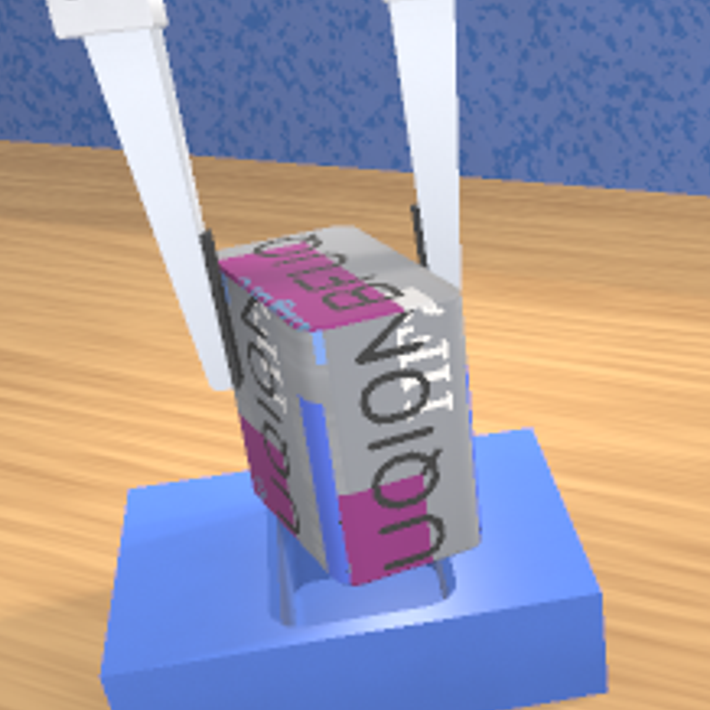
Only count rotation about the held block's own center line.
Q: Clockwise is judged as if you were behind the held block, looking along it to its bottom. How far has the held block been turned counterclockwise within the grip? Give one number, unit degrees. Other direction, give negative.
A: +23
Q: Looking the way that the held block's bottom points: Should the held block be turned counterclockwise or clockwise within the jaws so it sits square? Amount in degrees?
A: clockwise, 23 deg
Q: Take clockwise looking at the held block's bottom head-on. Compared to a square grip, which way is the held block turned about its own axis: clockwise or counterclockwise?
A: clockwise
